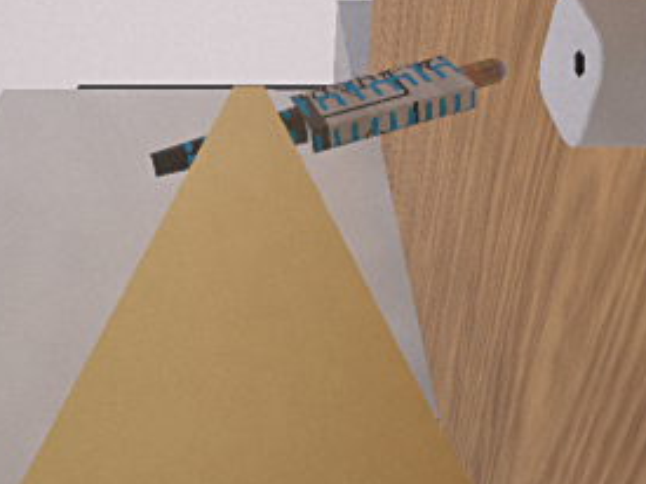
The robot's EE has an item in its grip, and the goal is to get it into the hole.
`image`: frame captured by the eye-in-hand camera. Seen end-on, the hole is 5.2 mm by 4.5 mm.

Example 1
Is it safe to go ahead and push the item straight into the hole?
Not yet. Tilt the item's tail end 14° up in the image and 11° farther from the camera, pivoting on its leading end. Twist it 8° clockwise, as seen from its tail end. Shift the item 0.9 mm up in the image and 1.0 mm farther from the camera. Then guide it straight in.
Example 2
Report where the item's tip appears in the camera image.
(502, 68)
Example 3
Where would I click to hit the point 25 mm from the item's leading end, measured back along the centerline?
(369, 105)
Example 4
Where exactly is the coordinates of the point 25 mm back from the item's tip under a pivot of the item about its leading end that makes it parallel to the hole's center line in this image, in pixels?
(358, 68)
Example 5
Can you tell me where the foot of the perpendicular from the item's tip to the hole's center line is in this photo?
(500, 63)
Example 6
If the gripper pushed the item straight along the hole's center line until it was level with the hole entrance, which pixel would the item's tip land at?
(581, 68)
